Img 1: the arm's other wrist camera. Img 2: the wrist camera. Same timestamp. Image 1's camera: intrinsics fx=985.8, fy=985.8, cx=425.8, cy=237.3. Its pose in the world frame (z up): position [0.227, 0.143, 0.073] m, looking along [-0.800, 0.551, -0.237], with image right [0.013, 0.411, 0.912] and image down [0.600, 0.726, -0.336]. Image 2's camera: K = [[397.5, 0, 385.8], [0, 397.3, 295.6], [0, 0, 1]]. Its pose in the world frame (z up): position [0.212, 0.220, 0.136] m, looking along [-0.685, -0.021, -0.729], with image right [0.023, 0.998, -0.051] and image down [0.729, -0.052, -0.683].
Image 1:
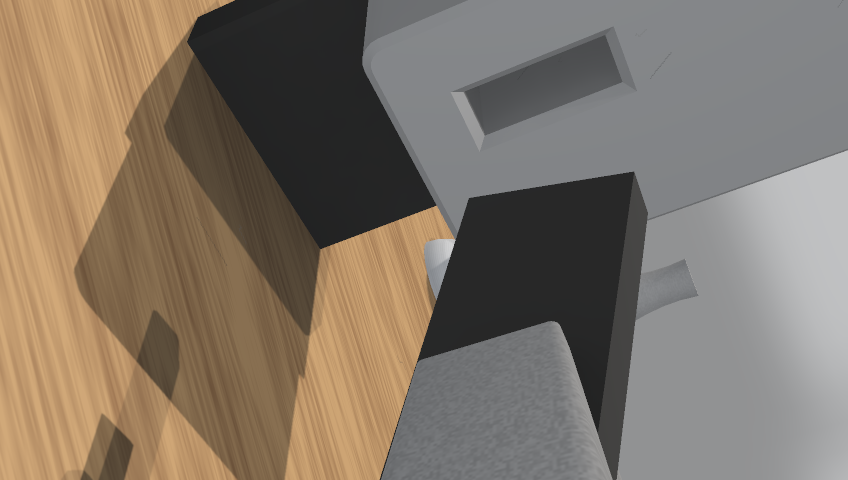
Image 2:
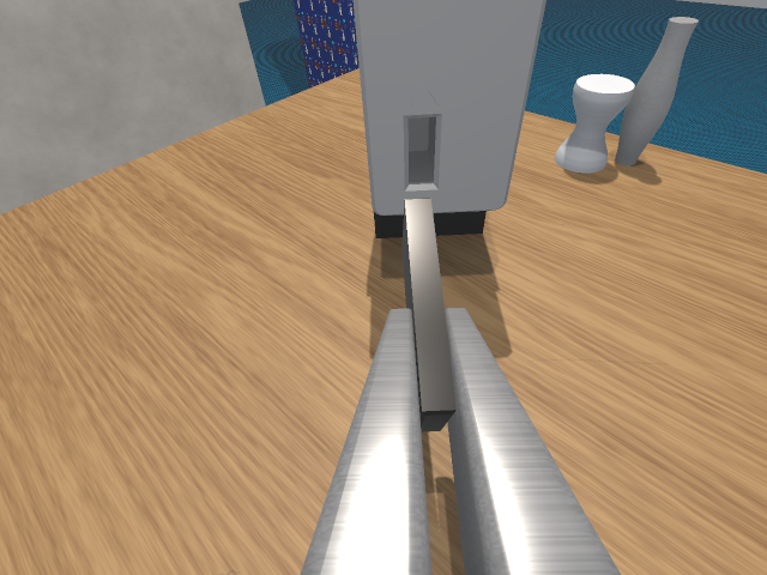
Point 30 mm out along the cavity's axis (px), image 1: (563, 178)
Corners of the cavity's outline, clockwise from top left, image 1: (463, 96), (606, 39), (624, 86), (485, 140)
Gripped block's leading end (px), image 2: (415, 223)
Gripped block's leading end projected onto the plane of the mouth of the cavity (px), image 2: (408, 157)
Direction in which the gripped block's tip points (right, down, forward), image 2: [-0.04, -0.89, 0.46]
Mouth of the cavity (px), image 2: (422, 155)
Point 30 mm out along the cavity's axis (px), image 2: (428, 197)

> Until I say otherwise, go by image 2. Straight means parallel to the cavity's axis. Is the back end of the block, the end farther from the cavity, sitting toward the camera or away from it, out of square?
Away from it

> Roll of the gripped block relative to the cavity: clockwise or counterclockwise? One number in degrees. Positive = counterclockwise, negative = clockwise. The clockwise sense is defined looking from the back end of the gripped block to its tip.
-2.4

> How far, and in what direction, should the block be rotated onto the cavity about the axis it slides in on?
2.4 degrees counterclockwise
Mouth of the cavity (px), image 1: (543, 91)
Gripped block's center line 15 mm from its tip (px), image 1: (541, 272)
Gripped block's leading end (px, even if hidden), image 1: (557, 201)
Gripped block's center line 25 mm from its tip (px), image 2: (421, 291)
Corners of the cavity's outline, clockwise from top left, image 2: (408, 120), (436, 119), (434, 185), (409, 187)
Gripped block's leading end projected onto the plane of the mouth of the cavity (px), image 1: (530, 69)

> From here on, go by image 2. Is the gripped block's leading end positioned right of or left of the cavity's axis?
Left

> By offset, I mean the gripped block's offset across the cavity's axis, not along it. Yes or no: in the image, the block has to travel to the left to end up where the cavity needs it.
No

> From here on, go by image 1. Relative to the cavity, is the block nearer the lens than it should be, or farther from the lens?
Nearer

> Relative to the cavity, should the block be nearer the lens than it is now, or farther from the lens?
Farther
